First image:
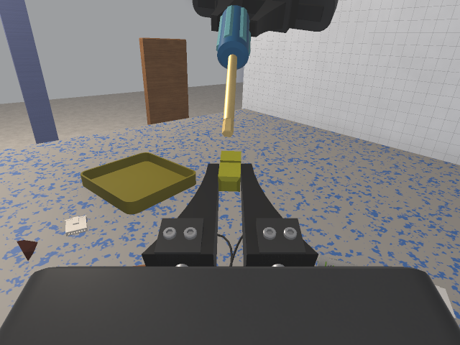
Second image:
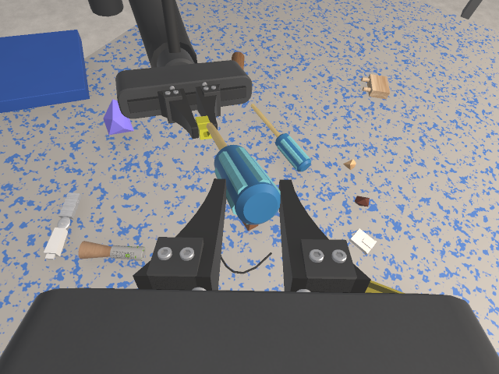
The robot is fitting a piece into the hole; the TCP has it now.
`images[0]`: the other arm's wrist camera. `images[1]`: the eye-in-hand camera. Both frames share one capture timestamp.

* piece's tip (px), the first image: (227, 134)
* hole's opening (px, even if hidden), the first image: (231, 158)
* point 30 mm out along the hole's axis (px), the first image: (233, 130)
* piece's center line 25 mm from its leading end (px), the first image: (229, 104)
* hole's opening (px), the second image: (206, 134)
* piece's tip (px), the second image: (209, 125)
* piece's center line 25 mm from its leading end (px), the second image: (215, 135)
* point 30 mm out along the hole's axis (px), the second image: (213, 154)
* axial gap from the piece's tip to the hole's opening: 6.7 mm
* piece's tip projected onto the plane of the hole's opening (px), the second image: (208, 121)
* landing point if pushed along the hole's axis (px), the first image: (226, 140)

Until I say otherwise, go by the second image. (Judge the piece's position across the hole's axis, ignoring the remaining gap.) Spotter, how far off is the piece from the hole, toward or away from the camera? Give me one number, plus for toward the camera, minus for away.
+11.4 mm

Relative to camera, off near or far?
Near

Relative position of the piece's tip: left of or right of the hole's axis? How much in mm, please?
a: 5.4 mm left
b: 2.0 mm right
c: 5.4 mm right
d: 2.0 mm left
c

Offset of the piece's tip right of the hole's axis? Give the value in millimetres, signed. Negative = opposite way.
5.4

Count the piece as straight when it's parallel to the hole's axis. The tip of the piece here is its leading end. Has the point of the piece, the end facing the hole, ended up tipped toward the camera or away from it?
Away from it

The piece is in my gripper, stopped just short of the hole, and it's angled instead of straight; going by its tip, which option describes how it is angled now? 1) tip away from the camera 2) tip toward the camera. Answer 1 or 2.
1
